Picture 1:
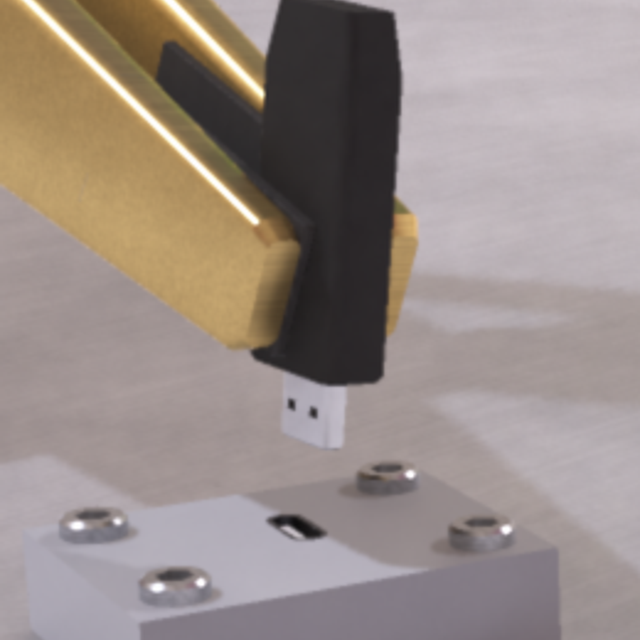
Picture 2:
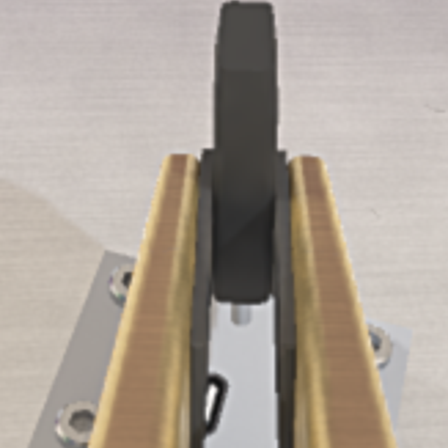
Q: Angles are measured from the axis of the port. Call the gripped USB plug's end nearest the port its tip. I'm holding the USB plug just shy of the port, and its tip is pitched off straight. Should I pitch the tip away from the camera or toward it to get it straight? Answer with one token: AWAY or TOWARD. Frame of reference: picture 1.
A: AWAY

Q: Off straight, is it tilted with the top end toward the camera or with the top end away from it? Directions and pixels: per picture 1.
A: Top away

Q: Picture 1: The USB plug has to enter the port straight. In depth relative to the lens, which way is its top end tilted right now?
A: Away from the lens

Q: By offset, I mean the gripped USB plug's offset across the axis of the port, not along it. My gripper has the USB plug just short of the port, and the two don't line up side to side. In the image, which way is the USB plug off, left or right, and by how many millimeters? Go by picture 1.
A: Right, 1.9 mm

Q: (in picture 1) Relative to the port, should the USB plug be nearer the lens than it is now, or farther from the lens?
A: Farther

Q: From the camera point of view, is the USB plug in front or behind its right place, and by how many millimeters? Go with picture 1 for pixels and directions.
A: In front, 7.7 mm

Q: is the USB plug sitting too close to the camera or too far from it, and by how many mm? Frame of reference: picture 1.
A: too close to the camera, 7.7 mm

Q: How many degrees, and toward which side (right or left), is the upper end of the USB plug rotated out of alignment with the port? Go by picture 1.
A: 6.4° to the right

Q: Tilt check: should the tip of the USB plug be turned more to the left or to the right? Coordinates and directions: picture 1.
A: right

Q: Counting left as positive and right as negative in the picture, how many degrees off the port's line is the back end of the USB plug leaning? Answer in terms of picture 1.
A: -6.4°
